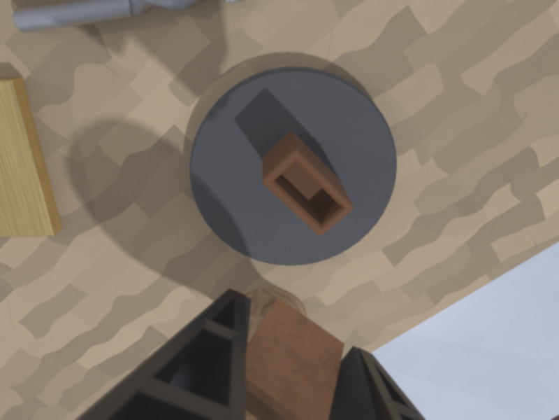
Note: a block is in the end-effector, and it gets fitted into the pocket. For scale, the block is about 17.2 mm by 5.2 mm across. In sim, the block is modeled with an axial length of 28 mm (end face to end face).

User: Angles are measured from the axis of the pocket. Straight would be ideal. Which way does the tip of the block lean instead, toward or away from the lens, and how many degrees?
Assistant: Away from the lens, 15°

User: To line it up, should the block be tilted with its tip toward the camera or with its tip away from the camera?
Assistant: Tilt it 15° with its tip toward the camera.

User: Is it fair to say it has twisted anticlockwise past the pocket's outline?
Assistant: Yes

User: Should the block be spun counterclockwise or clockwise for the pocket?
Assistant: Clockwise

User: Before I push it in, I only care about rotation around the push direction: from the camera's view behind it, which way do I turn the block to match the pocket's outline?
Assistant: Clockwise

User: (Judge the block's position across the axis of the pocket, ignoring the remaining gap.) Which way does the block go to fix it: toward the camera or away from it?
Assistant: Toward the camera, 13.6 mm.

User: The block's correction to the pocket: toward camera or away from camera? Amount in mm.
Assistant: Toward camera, 13.6 mm.

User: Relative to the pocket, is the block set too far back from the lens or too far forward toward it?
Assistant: Too far back from the lens, 13.6 mm.

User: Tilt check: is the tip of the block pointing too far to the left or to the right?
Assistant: right

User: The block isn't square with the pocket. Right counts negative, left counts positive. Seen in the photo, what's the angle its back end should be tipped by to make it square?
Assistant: -15°

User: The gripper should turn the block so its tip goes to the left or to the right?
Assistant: So the tip goes to the left.

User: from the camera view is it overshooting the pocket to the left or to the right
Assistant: to the left

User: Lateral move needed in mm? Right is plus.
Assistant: 7.1 mm

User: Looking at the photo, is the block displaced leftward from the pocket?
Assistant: Yes
